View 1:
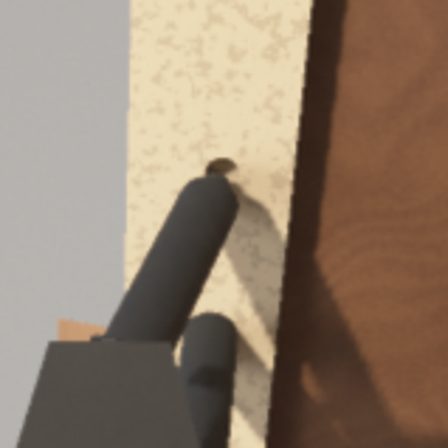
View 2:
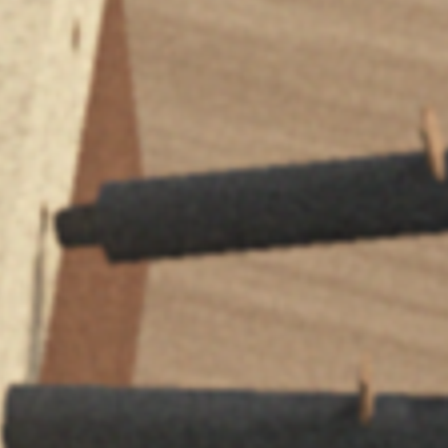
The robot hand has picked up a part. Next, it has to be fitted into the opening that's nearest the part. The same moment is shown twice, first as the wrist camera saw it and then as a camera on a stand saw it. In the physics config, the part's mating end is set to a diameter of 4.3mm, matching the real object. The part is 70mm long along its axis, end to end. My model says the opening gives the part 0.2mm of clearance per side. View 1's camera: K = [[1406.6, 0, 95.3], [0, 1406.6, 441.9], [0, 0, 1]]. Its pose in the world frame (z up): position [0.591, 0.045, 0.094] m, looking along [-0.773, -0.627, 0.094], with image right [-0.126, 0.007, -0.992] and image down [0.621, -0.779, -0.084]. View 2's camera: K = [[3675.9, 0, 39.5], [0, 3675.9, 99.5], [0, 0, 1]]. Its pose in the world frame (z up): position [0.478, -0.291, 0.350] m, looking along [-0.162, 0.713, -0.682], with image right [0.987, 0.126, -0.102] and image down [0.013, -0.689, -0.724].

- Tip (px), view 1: (217, 185)
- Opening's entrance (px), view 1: (222, 173)
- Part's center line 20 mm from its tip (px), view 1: (179, 263)
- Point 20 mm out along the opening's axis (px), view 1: (212, 250)
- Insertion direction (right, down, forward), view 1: [0.13, -0.62, 0.77]
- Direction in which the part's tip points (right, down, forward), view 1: [0.30, -0.61, 0.73]
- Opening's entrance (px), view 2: (43, 223)
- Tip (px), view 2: (58, 228)
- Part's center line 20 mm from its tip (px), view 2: (258, 209)
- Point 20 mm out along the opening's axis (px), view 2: (249, 227)
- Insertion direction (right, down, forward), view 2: [-0.99, -0.01, 0.16]
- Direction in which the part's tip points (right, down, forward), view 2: [-0.95, 0.10, 0.29]
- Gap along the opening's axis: 2 mm
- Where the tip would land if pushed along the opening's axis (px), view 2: (42, 228)
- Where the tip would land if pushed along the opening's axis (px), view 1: (218, 179)
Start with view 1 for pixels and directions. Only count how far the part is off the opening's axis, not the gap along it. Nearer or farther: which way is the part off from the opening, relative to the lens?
Farther
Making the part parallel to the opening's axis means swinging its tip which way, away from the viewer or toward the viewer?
Away
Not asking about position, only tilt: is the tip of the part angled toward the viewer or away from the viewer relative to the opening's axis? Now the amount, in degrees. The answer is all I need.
2° toward
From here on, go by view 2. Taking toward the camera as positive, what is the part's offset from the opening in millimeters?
1 mm
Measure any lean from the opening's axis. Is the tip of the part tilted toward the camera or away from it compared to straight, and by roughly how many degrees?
Away from the camera, 8°
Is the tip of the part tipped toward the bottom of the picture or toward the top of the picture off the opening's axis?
Down
